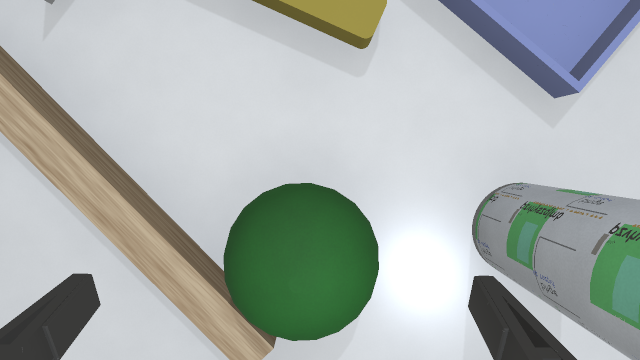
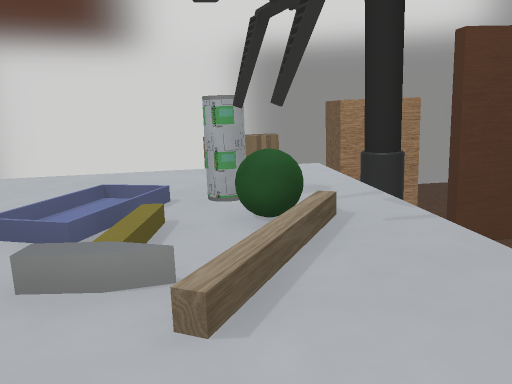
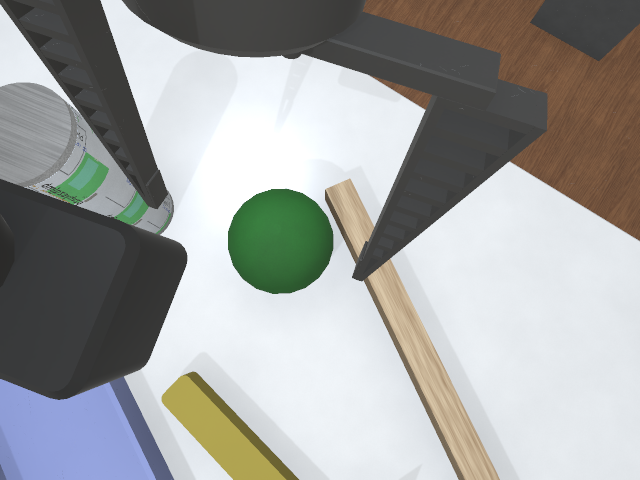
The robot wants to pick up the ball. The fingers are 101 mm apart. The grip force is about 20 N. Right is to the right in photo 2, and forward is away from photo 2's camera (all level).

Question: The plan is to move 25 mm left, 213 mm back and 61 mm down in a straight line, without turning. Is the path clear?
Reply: Yes.
